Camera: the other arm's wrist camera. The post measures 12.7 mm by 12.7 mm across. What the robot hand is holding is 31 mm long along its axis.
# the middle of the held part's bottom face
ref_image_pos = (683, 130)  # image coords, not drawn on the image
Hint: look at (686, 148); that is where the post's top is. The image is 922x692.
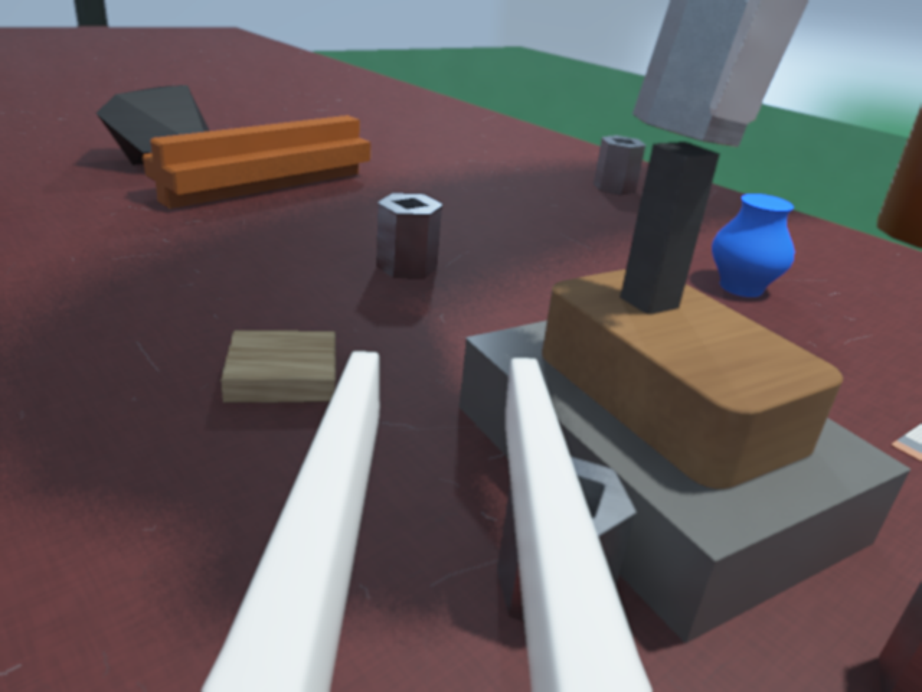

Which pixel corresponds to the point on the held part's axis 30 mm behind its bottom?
(729, 5)

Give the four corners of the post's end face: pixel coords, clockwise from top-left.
(651, 143), (685, 141), (721, 153), (686, 156)

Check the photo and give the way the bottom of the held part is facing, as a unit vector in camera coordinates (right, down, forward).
[-0.23, 0.87, 0.43]

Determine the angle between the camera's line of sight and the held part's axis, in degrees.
85 degrees

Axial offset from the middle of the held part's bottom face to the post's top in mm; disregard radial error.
4.1 mm

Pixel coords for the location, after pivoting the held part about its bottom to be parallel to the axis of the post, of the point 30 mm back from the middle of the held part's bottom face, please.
(713, 3)

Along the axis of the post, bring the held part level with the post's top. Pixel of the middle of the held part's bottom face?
(680, 146)

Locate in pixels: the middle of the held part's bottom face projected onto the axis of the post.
(690, 132)

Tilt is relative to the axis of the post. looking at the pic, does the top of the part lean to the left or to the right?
right

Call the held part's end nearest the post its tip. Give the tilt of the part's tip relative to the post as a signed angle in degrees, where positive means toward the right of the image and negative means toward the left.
-7°

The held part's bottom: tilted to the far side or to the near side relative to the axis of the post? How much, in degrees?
near side, 6 degrees

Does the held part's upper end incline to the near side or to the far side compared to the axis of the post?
far side

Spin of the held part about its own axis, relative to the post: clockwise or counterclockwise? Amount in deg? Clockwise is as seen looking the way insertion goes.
counterclockwise, 1 degree
